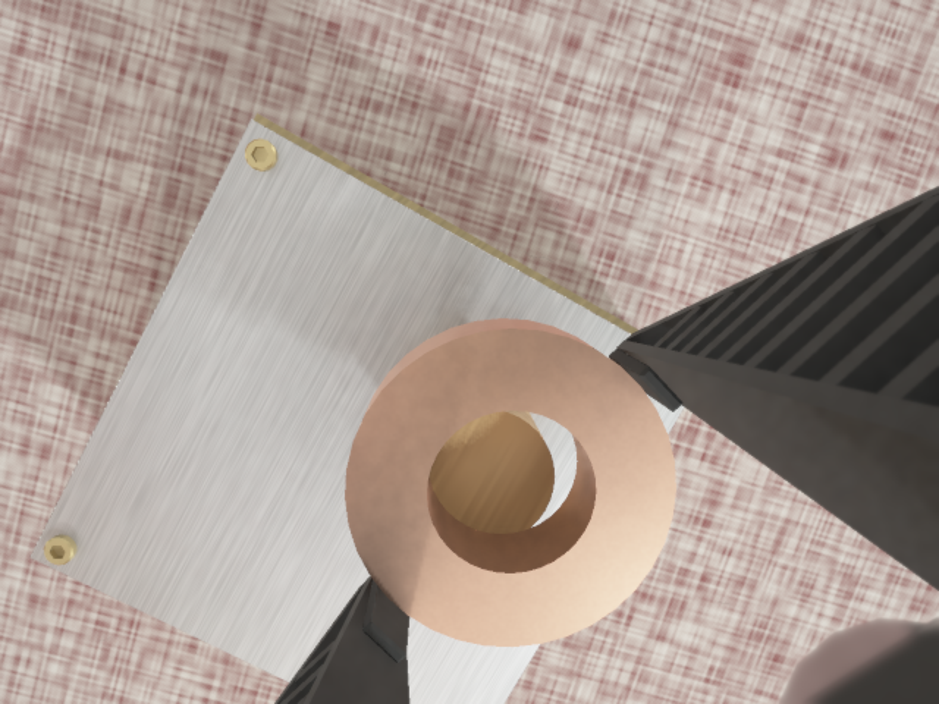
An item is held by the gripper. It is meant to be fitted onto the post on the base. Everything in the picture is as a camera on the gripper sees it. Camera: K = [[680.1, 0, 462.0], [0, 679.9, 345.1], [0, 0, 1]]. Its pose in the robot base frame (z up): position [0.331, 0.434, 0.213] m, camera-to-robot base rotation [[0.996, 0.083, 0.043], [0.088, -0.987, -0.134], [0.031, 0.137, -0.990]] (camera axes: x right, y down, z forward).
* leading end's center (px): [502, 463]
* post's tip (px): [484, 478]
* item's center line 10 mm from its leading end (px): [508, 483]
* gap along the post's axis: 1.3 mm
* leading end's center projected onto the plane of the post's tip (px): [502, 460]
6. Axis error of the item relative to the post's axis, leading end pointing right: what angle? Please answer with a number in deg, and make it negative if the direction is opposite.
0
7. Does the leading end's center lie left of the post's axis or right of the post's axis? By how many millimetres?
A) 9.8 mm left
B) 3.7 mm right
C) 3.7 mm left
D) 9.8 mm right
B
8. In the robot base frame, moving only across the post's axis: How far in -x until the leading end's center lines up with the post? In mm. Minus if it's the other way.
+2.8
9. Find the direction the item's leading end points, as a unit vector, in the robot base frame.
[-0.01, 0.01, -1.00]
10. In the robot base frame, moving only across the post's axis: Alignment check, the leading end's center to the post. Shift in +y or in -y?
-y
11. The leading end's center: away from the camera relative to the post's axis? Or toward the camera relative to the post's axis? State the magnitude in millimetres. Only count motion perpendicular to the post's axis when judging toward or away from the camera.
toward, 2.3 mm
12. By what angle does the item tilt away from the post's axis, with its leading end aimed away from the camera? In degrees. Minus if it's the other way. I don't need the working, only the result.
-1
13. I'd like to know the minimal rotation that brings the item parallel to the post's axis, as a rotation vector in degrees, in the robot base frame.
[0, 0, 0]
